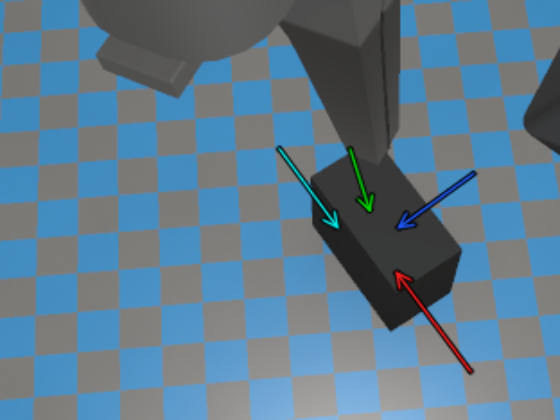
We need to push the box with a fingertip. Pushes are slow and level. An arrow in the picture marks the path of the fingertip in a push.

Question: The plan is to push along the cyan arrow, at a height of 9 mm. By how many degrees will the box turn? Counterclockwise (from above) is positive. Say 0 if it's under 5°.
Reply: 12
